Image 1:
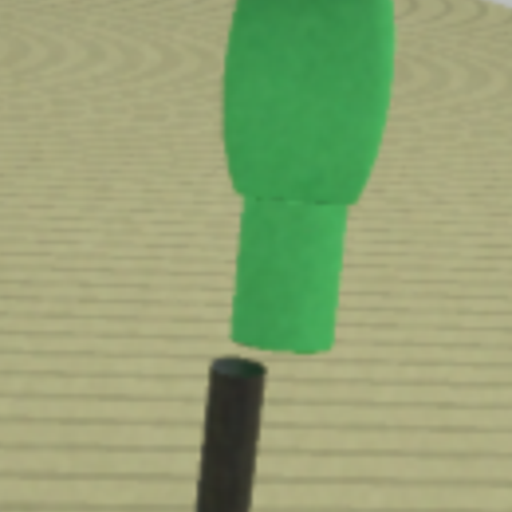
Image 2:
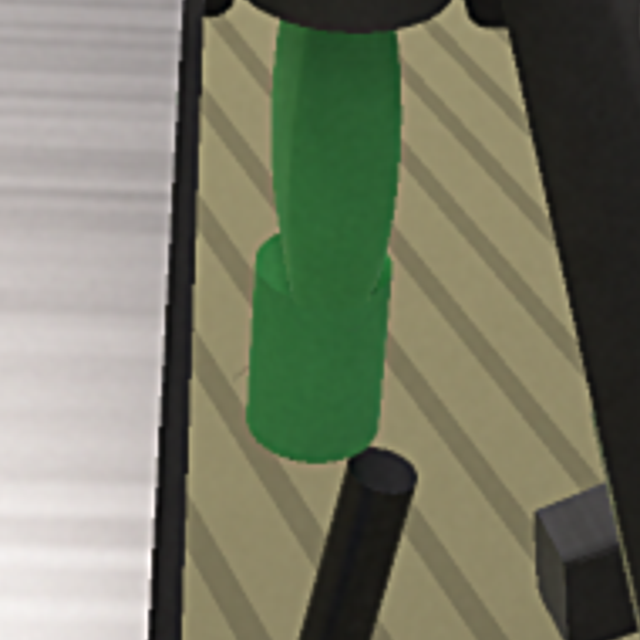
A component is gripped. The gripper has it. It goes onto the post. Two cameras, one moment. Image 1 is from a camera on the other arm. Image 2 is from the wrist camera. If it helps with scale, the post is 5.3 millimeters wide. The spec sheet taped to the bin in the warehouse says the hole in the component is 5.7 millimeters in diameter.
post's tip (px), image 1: [238, 366]
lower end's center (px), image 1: [280, 344]
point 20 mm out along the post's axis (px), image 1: [262, 154]
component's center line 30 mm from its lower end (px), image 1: [313, 22]
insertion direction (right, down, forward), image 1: [-0.07, 0.94, 0.34]
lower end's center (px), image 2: [312, 423]
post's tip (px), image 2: [382, 470]
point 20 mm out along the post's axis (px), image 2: [449, 234]
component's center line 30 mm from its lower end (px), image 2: [338, 63]
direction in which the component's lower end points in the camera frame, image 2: [-0.06, 0.93, 0.37]
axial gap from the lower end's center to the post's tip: 1 mm
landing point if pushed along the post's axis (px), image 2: [309, 433]
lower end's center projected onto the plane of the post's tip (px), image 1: [279, 353]
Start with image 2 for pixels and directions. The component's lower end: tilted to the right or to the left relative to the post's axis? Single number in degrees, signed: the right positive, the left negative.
9
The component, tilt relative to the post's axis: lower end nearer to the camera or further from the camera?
further
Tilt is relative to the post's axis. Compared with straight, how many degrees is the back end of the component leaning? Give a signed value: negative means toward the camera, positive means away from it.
-4°
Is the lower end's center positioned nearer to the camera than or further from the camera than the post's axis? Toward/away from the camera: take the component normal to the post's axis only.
further
